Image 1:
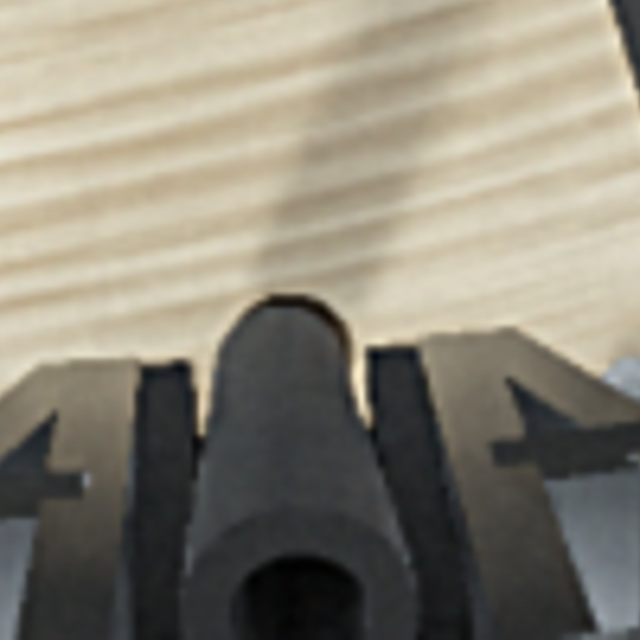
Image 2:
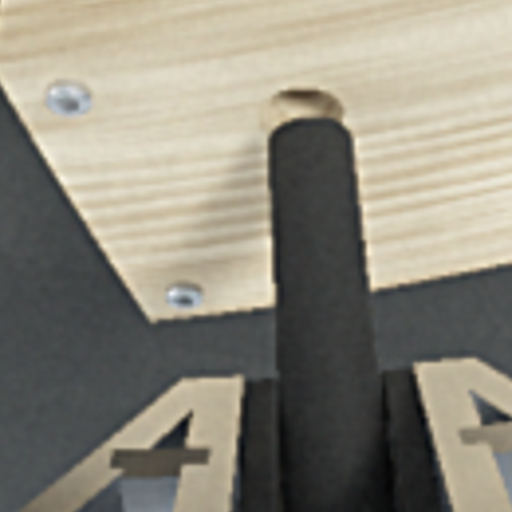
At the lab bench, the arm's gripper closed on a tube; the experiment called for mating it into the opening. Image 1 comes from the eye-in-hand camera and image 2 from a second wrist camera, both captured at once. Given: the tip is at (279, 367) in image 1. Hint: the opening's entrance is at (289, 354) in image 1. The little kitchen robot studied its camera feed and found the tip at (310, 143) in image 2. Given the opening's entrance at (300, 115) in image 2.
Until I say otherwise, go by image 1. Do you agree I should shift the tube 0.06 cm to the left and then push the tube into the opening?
No. That move goes the wrong way. Swing the tube's tail end 4° toward the top of the picture, pivoting on its tip. Move the tube 0.06 cm to the right. Then guide it straight in.
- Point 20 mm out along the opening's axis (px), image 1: (293, 387)
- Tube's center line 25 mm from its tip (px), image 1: (286, 446)
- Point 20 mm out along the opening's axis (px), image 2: (315, 304)
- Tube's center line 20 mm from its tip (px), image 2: (325, 333)
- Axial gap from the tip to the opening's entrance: 0.37 cm
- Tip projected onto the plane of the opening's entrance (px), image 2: (307, 111)
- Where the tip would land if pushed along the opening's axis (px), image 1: (279, 361)
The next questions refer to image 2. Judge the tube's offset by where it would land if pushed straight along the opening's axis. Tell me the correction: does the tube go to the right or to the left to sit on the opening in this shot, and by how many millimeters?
To the left, 0.7 millimeters
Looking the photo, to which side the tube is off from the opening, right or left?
Right
